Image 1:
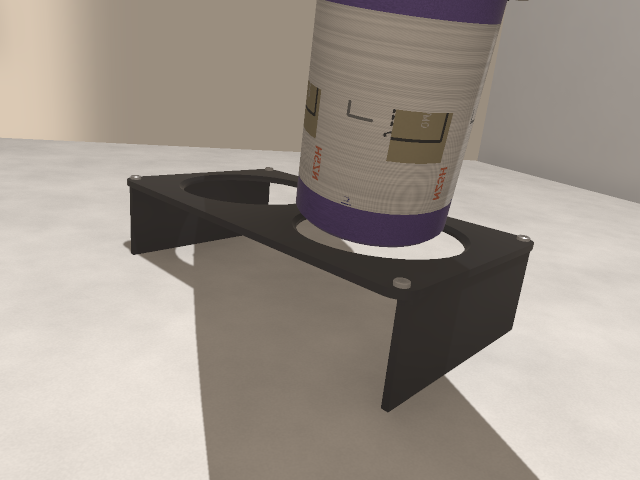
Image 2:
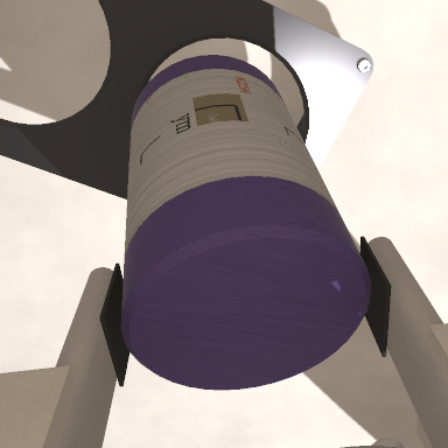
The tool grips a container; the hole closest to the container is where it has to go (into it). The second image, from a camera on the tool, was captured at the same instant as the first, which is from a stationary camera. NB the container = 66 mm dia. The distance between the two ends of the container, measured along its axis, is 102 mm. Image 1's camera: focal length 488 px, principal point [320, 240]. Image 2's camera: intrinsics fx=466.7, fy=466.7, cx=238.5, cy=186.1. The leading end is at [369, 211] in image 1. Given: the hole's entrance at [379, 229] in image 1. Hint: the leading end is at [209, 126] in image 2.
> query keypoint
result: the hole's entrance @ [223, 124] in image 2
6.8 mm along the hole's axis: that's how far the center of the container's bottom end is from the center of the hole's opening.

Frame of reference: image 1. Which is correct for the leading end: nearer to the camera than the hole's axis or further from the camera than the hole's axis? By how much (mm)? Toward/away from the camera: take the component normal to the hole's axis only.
further, 2.6 mm
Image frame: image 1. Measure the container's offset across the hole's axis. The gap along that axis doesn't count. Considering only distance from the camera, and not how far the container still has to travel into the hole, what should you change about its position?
Move it closer to the camera
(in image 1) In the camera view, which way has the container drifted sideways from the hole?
To the left
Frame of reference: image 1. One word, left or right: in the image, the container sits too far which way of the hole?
left
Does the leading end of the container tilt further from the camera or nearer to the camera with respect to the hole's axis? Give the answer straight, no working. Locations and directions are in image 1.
further
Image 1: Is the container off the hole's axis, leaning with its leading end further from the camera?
yes
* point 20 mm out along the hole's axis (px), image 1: [385, 184]
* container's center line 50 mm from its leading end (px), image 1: [390, 97]
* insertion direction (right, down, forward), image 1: [-0.09, 0.95, 0.29]
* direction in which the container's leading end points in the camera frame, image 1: [-0.12, 0.86, 0.49]
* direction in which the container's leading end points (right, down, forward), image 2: [-0.16, -0.60, 0.78]
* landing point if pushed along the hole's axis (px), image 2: [209, 121]
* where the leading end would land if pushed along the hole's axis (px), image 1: [367, 226]
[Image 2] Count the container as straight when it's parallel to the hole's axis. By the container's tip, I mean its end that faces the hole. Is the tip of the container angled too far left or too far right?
Too far left
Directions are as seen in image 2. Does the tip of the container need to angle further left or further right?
Further right
